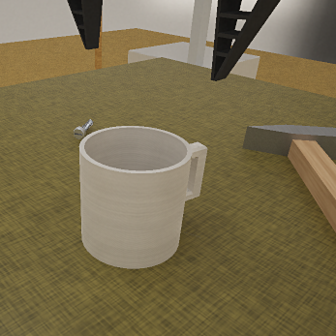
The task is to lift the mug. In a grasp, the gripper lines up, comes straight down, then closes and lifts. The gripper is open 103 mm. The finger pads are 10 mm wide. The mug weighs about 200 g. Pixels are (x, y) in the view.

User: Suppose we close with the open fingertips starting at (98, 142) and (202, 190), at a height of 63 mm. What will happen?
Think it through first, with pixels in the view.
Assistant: Way in: clear.
The fingers overlap it by 16 mm from their tips.
Width at the pads: 78 mm
Once gripped, the pads press on it about 10° from head-on.
Weight: about 200 g
Center of mass: (138, 199), 3 mm horizontally from the middle of where it's gripped
The pads can hold that.
Answer: It's held firmly, and lifts cleanly.
